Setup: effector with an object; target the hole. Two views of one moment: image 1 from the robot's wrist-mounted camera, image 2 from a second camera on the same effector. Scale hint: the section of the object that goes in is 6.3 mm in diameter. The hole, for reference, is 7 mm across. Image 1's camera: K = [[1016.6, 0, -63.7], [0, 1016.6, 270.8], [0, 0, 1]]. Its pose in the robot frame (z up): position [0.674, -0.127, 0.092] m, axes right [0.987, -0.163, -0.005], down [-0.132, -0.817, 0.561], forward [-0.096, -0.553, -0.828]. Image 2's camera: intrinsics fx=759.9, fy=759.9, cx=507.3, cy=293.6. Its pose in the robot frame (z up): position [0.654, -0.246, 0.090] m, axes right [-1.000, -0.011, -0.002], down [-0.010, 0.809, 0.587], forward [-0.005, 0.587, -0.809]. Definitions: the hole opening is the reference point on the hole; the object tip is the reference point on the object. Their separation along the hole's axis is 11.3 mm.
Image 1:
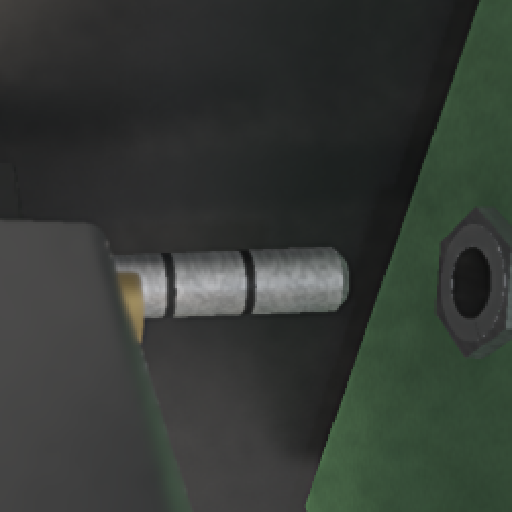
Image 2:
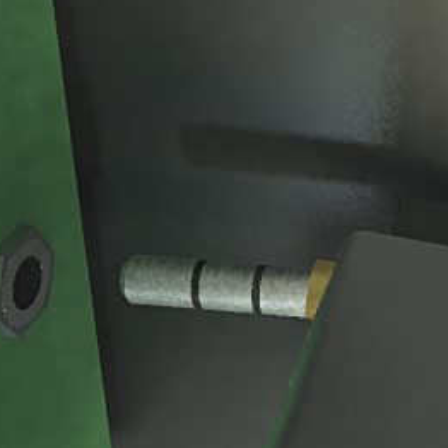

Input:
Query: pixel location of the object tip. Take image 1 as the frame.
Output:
(341, 278)

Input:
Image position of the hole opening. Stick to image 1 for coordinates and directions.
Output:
(470, 282)

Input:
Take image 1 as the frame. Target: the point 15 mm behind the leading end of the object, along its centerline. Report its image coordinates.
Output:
(186, 284)

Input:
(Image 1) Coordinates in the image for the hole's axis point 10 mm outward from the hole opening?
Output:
(366, 279)

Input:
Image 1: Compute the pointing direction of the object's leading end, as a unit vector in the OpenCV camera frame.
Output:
[1.00, -0.04, -0.05]

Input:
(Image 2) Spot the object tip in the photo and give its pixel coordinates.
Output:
(127, 278)

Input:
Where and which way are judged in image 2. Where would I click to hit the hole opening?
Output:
(27, 282)

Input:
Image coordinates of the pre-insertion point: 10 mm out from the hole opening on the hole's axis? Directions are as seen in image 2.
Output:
(110, 296)

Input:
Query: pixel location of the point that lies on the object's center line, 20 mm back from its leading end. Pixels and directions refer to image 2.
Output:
(285, 291)

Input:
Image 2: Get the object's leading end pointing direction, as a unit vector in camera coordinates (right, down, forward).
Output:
[-0.99, -0.08, -0.08]

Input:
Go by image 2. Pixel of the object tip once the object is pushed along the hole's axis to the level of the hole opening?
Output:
(34, 262)

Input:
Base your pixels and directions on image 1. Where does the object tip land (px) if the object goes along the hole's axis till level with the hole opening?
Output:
(455, 282)

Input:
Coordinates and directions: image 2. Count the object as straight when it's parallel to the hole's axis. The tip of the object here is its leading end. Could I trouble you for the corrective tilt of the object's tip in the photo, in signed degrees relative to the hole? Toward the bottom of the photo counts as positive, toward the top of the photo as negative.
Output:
-5°

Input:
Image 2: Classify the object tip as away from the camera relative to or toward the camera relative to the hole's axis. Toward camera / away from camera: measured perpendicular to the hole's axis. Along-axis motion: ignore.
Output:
away

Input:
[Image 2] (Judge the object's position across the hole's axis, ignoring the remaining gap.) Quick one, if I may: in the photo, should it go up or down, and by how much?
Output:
Down, 2.7 mm

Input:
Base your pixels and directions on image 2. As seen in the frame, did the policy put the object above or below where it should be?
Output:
Above

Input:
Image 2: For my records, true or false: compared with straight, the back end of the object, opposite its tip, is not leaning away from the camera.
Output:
True

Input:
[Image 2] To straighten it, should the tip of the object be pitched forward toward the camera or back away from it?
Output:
The tip should be pitched forward toward the camera.

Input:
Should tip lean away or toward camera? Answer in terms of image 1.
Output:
away

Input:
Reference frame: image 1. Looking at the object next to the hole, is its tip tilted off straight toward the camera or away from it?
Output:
Its tip is tilted off toward the camera.
